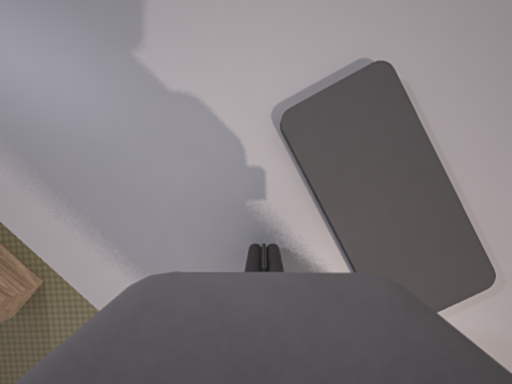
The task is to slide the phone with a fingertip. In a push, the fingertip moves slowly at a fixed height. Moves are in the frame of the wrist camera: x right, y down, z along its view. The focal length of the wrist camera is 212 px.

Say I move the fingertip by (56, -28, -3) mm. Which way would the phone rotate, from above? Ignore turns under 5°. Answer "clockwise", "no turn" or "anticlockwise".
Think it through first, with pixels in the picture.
The push goes from (264, 258) to (360, 212).
In the picture, it goes mostly right.
The center of mass is at (384, 198).
The push's line passes through the center of mass.
Pushing right, through the center of mass, slides it with almost no turn.
Answer: no turn

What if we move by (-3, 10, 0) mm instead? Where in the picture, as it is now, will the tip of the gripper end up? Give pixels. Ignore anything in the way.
(258, 274)

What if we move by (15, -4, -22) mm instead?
(296, 263)
